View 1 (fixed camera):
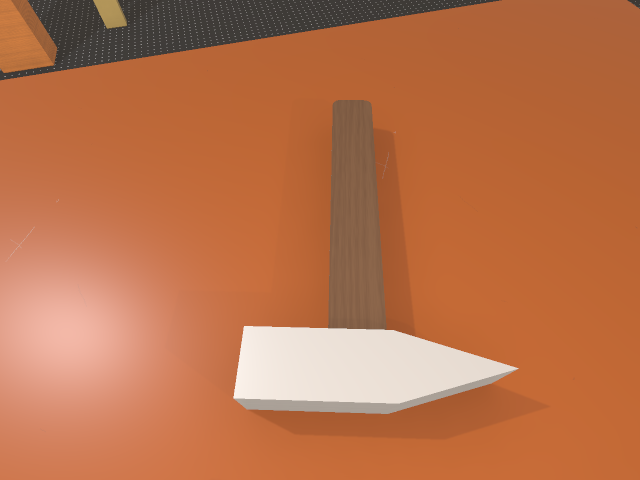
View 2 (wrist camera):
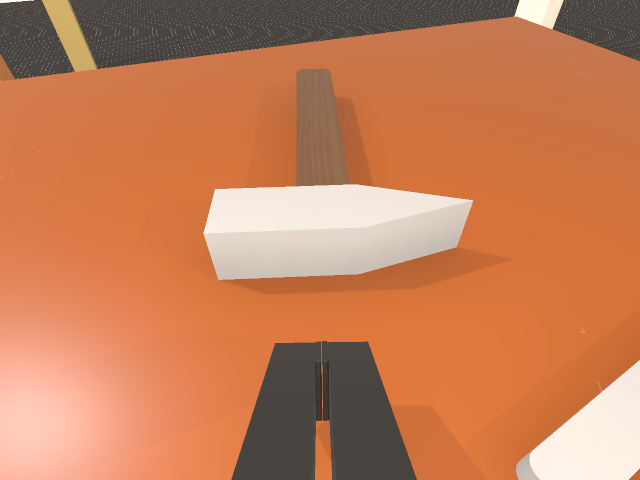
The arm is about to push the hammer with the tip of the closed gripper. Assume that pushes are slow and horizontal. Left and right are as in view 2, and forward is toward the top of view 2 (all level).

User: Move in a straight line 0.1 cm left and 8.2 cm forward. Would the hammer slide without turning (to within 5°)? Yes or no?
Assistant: Yes

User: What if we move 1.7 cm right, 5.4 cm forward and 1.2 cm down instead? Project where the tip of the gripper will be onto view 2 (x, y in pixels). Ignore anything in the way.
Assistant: (358, 266)

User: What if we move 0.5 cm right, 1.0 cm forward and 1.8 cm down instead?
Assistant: (334, 365)

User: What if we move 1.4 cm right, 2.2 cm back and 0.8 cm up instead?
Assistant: (372, 430)
